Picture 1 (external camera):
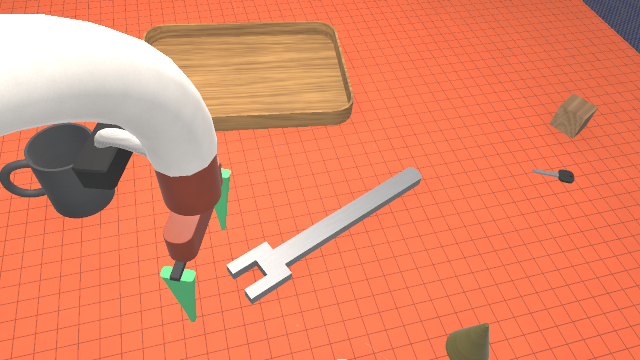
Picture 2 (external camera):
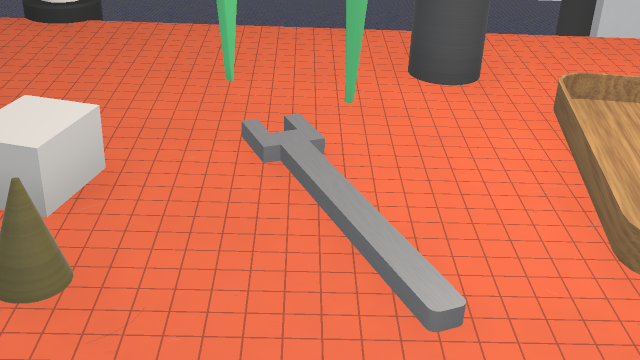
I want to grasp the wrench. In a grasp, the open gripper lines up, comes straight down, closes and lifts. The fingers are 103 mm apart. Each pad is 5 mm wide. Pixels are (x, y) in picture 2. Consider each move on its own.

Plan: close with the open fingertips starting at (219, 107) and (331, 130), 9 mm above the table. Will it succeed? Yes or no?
No

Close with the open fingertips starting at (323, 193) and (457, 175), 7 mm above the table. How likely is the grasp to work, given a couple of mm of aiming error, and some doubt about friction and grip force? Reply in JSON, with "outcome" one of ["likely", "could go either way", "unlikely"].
{"outcome": "unlikely"}

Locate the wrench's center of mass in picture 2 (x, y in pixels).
(333, 192)
